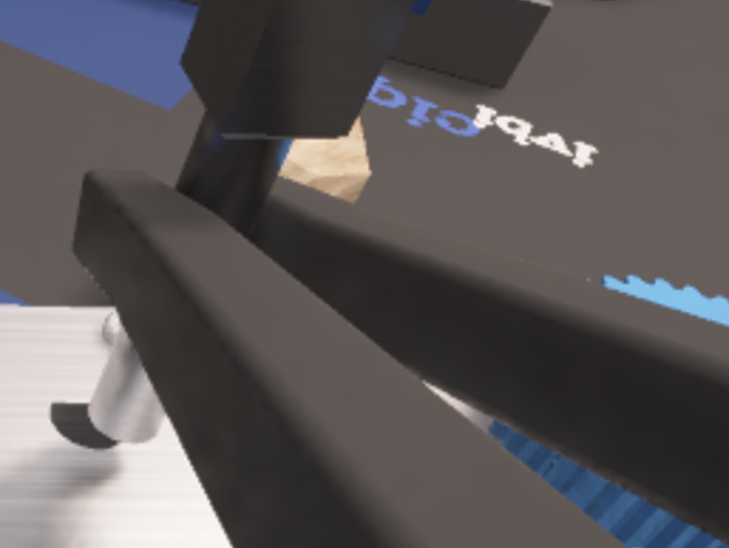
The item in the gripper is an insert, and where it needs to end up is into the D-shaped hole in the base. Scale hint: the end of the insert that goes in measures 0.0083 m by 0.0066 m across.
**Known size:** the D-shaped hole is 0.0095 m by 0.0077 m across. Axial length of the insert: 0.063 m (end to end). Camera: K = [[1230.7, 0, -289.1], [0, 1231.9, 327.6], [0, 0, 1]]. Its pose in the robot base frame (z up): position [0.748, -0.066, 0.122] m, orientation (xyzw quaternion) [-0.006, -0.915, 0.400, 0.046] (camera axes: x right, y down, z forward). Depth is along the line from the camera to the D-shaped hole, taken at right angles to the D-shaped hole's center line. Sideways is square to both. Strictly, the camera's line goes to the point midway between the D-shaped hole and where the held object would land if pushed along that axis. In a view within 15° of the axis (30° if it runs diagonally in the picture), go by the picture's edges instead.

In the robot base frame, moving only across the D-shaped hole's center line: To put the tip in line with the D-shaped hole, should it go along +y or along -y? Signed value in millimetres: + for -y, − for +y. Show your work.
Move right ≈ -3.6 mm, along [-0.85, 0.52, 0.00]
Move farther from the camera ≈ 2.6 mm, along [-0.52, -0.85, 0.00]
y: -3.6 × 0.52 + 2.6 × -0.85 = -4.1 mm
Final answer: 4.1
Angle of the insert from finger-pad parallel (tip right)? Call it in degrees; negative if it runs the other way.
1
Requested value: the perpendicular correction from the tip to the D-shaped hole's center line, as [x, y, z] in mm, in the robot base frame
[1.7, -4.1, 0.0]
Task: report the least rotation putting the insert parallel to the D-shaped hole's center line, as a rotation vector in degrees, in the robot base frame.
[1, -1, 0]
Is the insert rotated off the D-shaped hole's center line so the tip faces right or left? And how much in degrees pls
1° right
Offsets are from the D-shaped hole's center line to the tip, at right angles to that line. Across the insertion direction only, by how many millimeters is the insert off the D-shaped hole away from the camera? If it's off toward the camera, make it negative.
-2.6 mm
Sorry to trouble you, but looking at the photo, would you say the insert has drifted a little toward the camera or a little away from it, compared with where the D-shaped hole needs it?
toward
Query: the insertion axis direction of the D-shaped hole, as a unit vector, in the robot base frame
[0.00, 0.00, -1.00]
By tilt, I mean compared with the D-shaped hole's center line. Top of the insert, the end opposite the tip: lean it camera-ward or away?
Away
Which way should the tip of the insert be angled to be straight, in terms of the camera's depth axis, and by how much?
Toward the camera, 2°
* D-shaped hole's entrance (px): x=88, y=420
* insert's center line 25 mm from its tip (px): x=192, y=257
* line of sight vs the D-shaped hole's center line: 48°
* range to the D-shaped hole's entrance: 15.8 cm
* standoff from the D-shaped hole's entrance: 4.7 mm
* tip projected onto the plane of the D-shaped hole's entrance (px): x=111, y=446
